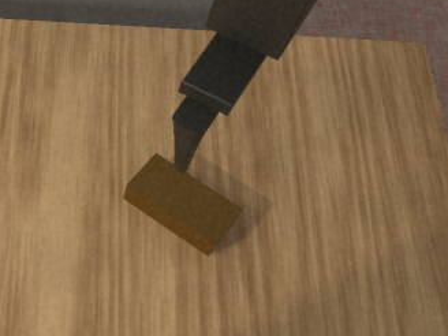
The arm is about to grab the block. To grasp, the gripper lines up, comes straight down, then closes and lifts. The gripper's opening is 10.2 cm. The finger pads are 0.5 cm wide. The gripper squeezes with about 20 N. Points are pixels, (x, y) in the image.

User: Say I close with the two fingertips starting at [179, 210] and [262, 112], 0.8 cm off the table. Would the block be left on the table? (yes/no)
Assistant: yes
